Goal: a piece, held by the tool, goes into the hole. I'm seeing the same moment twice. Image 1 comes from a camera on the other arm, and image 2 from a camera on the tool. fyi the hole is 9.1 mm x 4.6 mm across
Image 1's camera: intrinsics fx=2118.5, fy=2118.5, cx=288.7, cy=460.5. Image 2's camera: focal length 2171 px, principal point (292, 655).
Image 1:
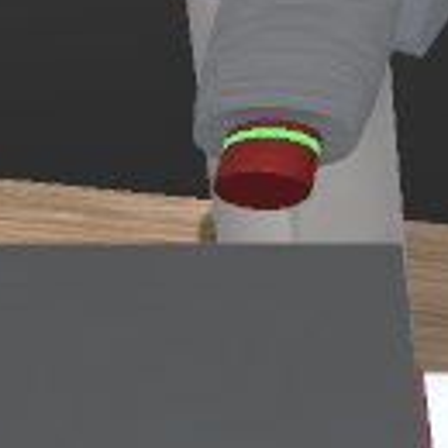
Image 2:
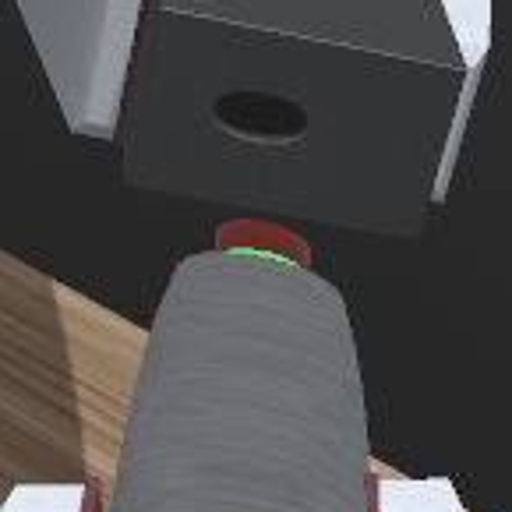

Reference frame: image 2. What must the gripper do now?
Swing the piece's tail end 5° right and 4° to the far side, pivoting on its tip. Move the piece 1.5 mm right and 0.7 mm to the far side. Then push it straight in.
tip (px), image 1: (261, 190)
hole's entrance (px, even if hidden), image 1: (233, 354)
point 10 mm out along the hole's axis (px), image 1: (236, 290)
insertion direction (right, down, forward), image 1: [0.00, 0.52, -0.86]
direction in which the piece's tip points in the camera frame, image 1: [-0.10, 0.54, -0.84]
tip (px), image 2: (263, 240)
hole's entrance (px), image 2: (260, 117)
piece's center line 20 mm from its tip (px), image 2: (256, 341)
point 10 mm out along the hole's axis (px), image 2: (267, 160)
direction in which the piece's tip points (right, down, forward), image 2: [0.02, -0.55, 0.84]
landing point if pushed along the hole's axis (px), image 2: (244, 113)
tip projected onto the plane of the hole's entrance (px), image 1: (256, 353)
